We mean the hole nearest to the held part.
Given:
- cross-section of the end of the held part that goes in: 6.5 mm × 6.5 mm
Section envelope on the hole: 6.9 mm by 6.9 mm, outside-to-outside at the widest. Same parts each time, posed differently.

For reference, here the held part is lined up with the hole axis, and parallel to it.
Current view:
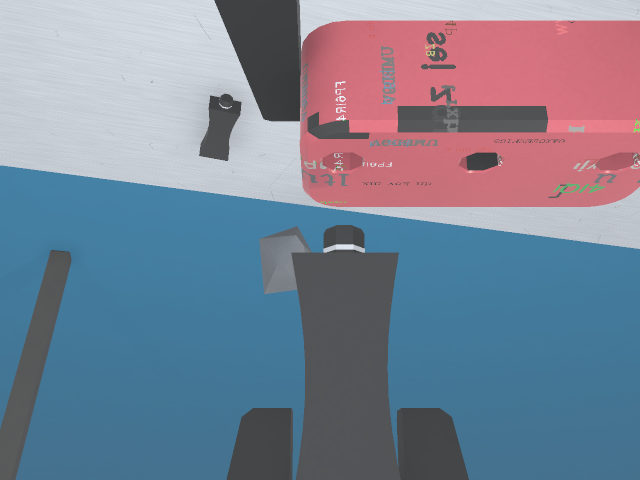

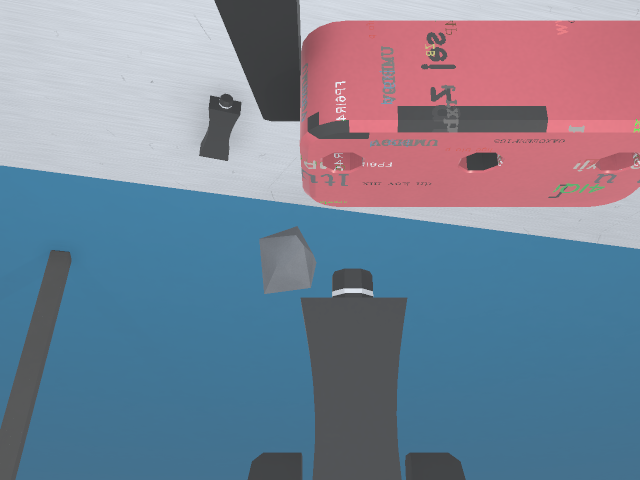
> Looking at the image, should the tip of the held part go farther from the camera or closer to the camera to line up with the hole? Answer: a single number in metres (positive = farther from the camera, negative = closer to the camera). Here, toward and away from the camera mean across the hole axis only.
-0.003

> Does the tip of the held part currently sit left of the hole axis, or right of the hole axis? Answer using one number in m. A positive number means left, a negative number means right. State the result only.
-0.001
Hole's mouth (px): (342, 162)
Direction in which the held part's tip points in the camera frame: [0.00, -0.93, 0.36]
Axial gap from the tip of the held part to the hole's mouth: 0.019 m
